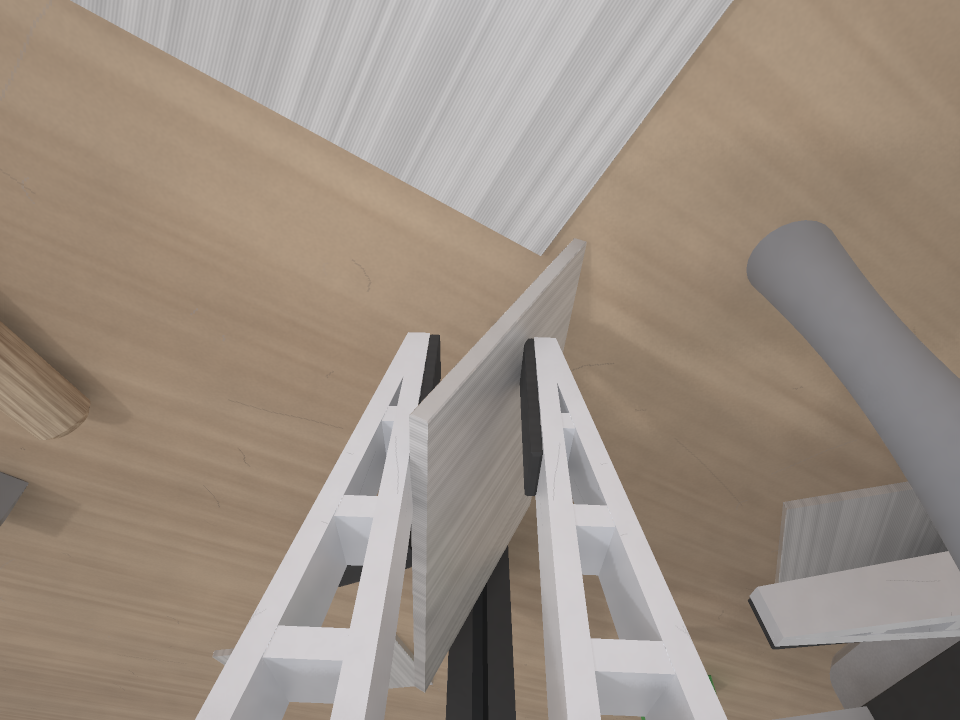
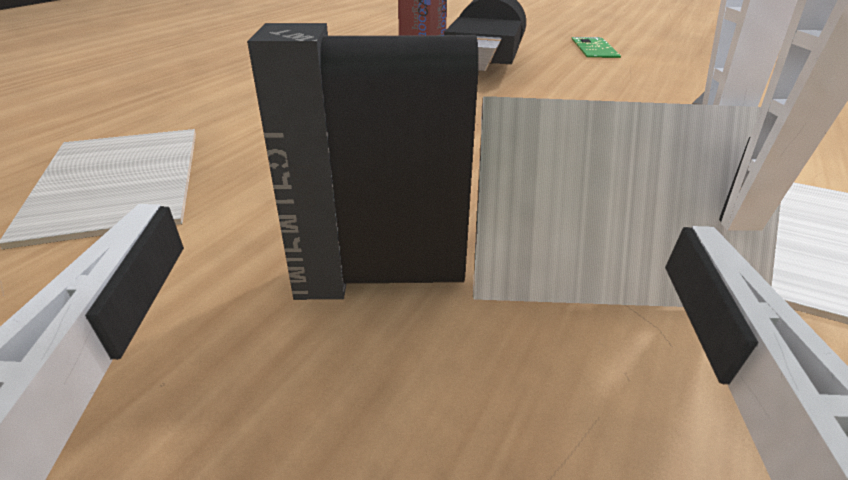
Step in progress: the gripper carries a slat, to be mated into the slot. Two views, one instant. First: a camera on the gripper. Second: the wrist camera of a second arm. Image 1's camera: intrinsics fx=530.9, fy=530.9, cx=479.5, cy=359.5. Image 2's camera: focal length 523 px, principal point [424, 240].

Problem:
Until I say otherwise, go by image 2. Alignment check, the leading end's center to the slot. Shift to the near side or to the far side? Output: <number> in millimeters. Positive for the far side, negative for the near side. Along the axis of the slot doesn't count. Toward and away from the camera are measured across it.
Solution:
-4
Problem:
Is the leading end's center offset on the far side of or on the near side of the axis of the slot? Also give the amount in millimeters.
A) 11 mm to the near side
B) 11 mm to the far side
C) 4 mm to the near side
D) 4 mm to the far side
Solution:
D
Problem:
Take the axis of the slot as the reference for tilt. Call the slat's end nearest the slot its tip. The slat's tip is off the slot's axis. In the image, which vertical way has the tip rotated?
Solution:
Up
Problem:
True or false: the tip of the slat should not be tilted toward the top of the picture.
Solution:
True
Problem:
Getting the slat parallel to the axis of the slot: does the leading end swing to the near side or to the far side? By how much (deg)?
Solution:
1° to the near side
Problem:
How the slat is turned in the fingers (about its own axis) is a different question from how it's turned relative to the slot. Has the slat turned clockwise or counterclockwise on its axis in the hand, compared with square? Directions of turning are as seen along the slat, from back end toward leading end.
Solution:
Clockwise
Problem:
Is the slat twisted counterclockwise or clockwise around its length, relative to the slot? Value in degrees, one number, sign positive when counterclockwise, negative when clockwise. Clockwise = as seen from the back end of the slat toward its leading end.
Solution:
-28
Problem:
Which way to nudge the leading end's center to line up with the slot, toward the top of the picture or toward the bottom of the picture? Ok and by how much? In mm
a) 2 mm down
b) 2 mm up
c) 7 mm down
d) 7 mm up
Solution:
d
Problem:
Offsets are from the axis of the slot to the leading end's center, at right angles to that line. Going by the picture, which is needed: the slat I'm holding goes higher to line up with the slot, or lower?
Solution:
higher
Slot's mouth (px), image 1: [479, 617]
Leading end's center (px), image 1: [480, 582]
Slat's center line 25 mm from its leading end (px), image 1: [488, 528]
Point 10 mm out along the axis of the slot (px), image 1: [481, 599]
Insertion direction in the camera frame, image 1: [-0.03, 0.75, 0.66]
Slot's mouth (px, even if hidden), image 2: [468, 176]
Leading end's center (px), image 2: [477, 199]
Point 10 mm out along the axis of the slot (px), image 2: [503, 175]
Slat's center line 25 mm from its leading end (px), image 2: [563, 202]
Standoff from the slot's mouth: 3 mm
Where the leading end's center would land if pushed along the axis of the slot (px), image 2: [466, 199]
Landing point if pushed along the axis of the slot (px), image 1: [480, 588]
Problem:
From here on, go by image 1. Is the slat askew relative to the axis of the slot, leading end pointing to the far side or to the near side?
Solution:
Near side
